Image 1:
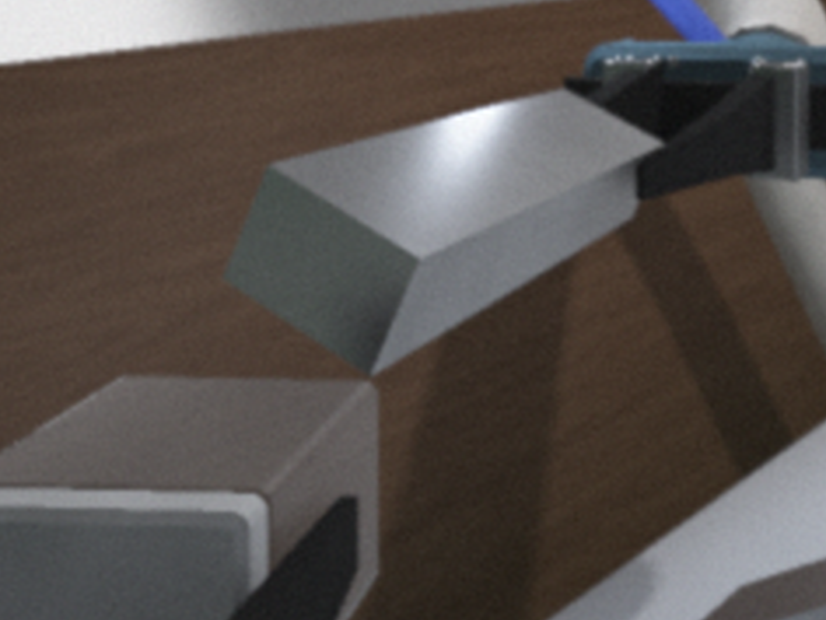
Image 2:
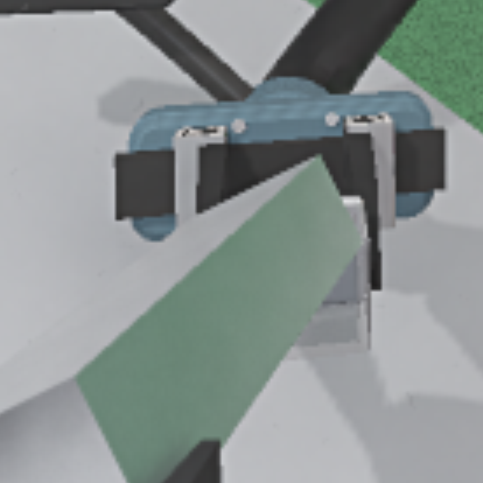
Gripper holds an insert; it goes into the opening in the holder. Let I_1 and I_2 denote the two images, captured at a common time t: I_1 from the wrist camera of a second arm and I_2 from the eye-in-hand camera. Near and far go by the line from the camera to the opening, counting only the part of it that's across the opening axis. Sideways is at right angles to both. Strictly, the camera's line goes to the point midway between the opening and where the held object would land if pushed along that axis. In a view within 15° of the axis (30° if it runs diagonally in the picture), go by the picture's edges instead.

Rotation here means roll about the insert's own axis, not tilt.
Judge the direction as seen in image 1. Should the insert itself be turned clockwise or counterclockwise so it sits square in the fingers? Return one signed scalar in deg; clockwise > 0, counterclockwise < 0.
-25
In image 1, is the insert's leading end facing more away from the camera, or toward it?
toward
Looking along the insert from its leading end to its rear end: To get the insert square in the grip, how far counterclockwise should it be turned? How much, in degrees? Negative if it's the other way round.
25
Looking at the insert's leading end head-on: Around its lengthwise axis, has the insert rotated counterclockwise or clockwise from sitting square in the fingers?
clockwise
